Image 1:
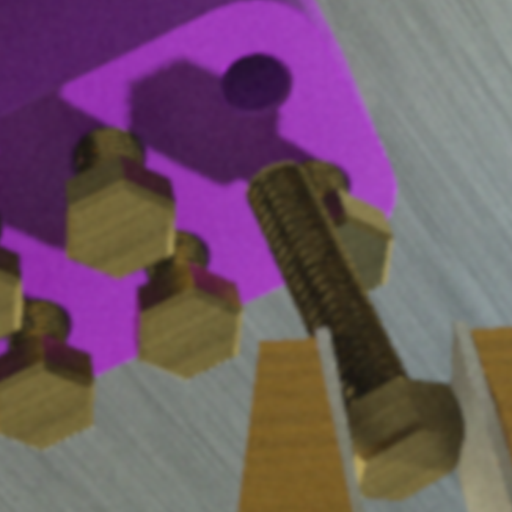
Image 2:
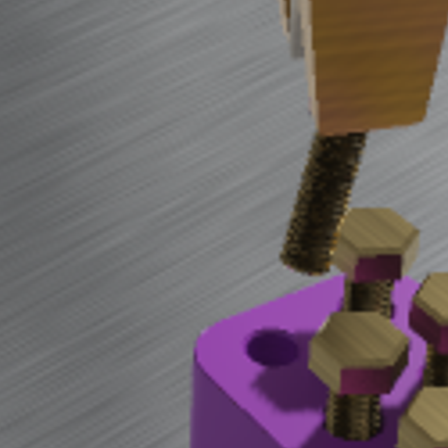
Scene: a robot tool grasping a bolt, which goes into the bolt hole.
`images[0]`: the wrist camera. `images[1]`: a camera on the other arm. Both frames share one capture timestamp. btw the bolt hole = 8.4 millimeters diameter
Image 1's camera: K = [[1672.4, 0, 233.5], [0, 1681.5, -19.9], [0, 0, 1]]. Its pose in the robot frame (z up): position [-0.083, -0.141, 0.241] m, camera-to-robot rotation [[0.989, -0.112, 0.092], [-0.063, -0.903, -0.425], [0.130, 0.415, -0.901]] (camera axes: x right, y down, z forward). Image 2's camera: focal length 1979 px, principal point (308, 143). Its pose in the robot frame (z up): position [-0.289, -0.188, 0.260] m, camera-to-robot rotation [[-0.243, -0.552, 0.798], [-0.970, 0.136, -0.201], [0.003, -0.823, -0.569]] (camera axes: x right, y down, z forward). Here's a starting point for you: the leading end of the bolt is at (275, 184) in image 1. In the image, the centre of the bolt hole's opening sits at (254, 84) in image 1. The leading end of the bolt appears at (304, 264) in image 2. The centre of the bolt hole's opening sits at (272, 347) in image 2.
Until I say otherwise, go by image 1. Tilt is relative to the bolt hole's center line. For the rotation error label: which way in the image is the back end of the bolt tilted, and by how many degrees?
Right, 6°
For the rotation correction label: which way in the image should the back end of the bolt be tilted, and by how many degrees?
Left, 6°
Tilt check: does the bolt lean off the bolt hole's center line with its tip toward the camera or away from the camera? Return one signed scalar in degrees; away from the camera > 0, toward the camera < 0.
-16
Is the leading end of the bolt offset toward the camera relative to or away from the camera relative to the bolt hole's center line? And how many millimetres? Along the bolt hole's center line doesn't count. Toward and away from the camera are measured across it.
Away, 3.7 mm
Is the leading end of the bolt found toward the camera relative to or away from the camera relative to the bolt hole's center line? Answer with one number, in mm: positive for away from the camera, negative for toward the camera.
+3.7
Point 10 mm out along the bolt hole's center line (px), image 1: (269, 130)
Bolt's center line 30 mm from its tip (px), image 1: (377, 396)
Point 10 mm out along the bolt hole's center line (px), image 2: (276, 294)
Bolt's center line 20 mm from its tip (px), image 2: (338, 141)
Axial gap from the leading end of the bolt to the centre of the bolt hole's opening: 15.3 mm
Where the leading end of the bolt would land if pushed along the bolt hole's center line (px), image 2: (297, 346)
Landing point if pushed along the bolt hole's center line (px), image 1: (252, 112)
